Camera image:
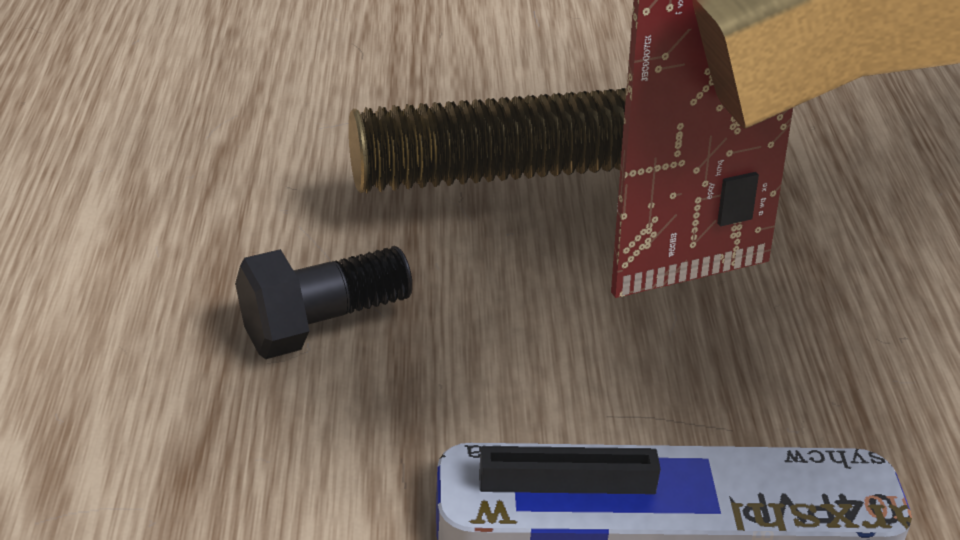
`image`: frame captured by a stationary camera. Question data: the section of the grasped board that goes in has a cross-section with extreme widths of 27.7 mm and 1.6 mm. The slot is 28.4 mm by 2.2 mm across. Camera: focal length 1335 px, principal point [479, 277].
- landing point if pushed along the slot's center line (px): [656, 459]
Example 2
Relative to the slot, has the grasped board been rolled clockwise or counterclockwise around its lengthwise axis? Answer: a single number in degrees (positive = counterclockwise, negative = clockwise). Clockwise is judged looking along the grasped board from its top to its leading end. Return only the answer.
20.0
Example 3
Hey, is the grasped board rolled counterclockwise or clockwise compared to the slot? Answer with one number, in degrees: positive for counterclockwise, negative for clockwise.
20.0
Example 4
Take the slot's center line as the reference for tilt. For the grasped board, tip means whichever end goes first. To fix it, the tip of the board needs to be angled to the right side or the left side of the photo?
It needs to be angled to the left side.
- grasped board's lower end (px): [691, 277]
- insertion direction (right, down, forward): [-0.05, 0.79, 0.61]
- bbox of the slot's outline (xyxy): [490, 452, 650, 463]
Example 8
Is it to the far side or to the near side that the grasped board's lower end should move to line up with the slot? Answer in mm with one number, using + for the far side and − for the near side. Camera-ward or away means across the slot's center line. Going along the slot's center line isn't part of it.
-3.3
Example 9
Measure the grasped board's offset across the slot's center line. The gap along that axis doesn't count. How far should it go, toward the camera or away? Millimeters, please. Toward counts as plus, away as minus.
+3.3 mm
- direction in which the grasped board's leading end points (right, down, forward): [-0.01, 0.82, 0.57]
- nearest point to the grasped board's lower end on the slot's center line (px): [595, 275]
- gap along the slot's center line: 41.1 mm
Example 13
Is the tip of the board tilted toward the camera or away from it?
toward
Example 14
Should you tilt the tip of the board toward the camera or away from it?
away
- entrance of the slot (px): [570, 458]
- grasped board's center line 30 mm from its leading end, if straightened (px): [722, 114]
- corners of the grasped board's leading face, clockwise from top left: [610, 293], [763, 257], [769, 262], [615, 299]
